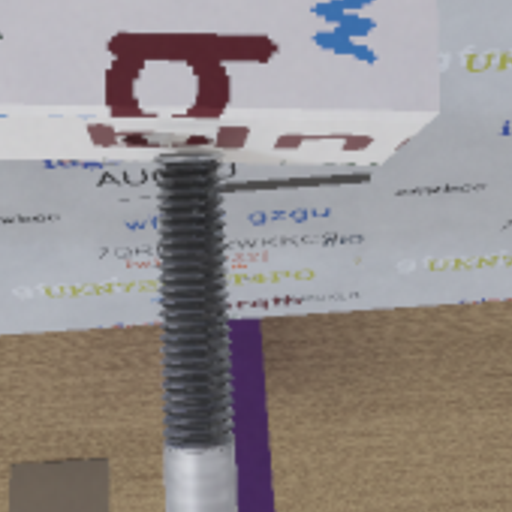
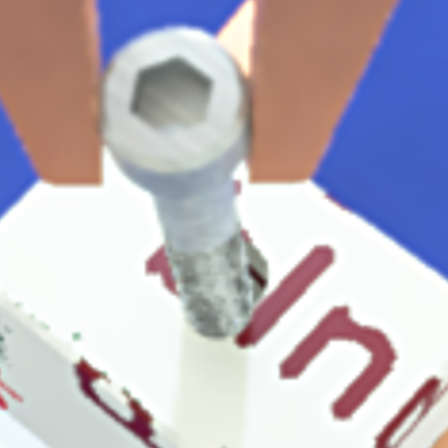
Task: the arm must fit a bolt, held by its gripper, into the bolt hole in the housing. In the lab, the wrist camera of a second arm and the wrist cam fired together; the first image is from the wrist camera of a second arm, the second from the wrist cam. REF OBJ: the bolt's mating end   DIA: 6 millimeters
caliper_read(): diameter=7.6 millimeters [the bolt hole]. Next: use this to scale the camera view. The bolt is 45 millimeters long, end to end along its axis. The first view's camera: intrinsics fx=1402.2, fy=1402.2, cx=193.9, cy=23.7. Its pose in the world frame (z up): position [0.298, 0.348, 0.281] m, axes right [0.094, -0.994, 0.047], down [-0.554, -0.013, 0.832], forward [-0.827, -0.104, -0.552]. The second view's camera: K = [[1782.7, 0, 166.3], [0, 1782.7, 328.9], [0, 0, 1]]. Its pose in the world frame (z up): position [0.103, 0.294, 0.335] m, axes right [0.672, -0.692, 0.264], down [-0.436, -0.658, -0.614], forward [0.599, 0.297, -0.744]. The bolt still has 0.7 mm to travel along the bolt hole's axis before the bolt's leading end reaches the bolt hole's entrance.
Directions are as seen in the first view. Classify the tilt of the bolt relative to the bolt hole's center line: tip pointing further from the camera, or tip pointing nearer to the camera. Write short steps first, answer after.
If it were straight, the bolt would be seen about 82° from end-on
It's seen about 93° from end-on
Its tail end leans 93 - 82 = 11° further from the camera, so its tip points nearer to the camera
Final answer: Nearer

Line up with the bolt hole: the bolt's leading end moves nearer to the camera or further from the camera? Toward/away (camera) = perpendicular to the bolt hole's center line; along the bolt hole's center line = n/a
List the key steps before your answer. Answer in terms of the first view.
The first view: tip at (188,153), bolt hole at (167,140)
The second view: tip at (218,307), bolt hole at (225,274)
Let g be the gap along the axis, d the offset away from the first view's camera, and s the offset to the right in the first view
s ≈ 1.8 mm
In the first view it looks 1.1 mm out along the axis: 0.99 g + 0.14 d = 1.1
In the second view it looks -2.8 mm out along the axis: 0.46 g - 0.7 d - 0.55 s = -2.8
Solving: g = 0.7 mm, d = 3.0 mm
Final answer: Nearer

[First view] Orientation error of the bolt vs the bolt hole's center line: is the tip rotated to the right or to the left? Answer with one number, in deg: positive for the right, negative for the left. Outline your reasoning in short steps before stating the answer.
Tip at (188,153)
20 mm back along its center line: (197,399)
If it were straight, that would be at (185,406)
The difference has a component of 13.0 px to the right
At about 12.46 px/mm, that's 13.0 / 12.46 = 1.0 mm
Its tail end leans asin(1.0 / 20) = 3° that way, so its tip points to the left
Final answer: -3
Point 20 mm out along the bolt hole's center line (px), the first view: (162,398)
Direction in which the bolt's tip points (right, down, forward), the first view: [-0.04, -1.00, 0.04]
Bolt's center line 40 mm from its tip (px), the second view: (178,125)
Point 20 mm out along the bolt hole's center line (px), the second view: (230,150)
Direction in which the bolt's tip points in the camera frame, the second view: [0.09, 0.27, 0.96]
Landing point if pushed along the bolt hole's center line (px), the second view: (218,310)
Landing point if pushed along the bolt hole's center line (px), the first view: (188,145)

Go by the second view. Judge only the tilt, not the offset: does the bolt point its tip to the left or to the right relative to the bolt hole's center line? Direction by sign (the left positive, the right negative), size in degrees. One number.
-4

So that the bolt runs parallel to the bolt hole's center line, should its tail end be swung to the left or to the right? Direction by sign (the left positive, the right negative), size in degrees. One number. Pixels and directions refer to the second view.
-4
